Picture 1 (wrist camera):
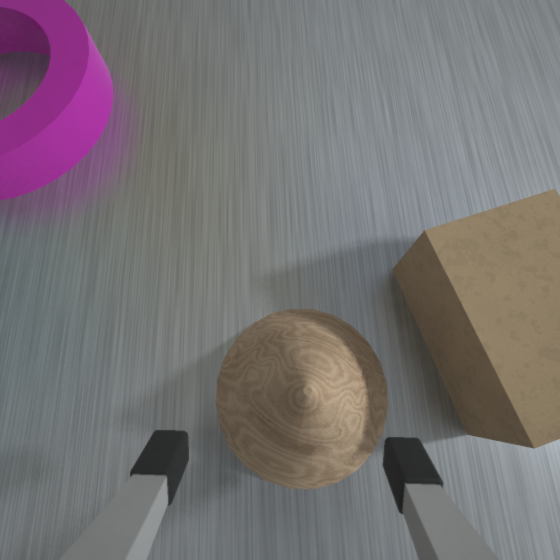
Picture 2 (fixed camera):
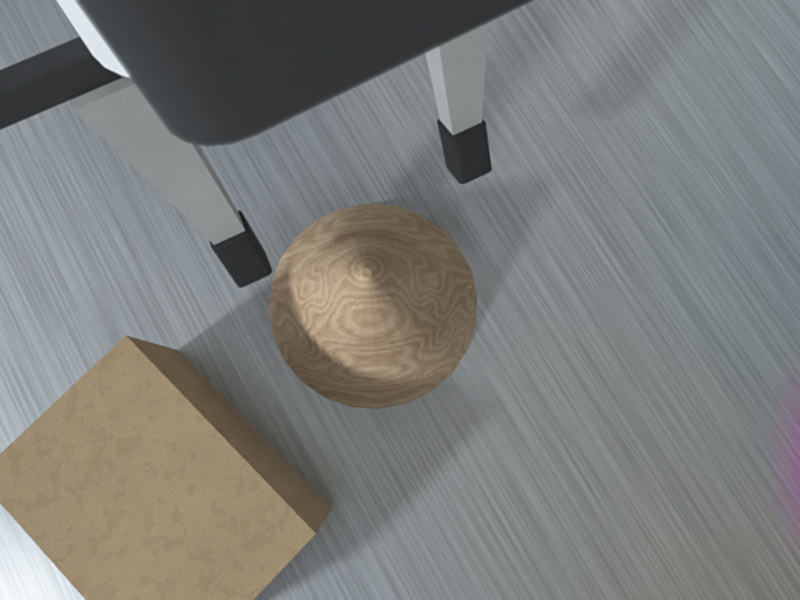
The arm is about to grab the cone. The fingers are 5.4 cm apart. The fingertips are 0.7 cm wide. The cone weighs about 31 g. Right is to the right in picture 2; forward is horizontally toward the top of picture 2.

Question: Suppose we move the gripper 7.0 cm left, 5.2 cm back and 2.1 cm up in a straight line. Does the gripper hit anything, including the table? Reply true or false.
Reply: false
